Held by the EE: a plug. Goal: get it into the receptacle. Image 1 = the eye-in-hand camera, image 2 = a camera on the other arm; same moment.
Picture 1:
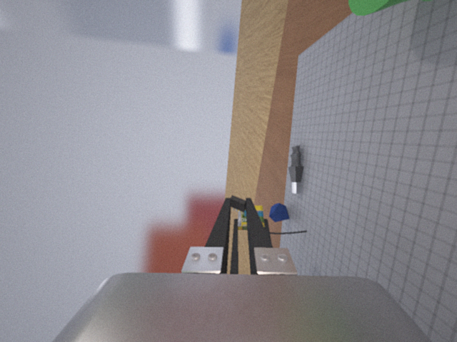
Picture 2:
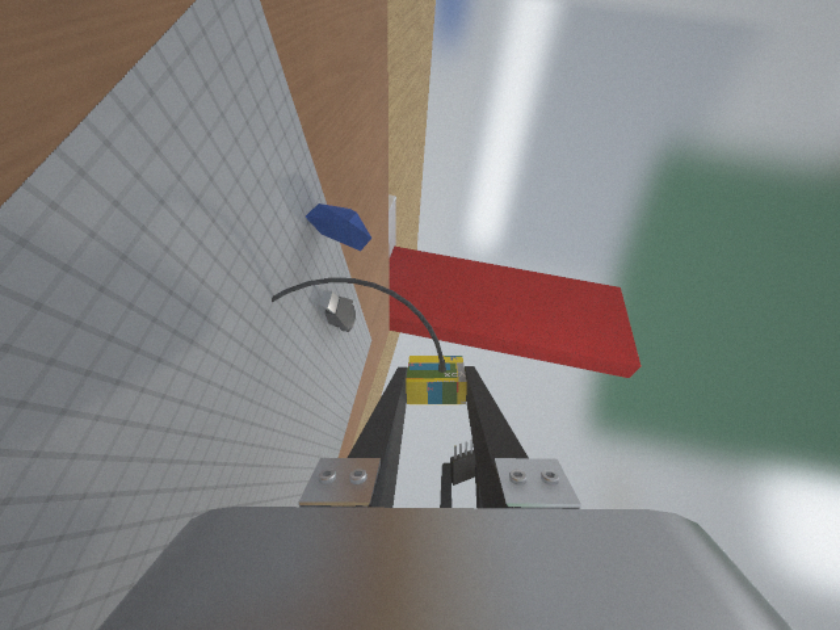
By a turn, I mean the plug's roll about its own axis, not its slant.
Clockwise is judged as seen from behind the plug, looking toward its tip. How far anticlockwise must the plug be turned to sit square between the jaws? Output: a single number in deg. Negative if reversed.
24
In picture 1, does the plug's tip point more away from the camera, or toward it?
away
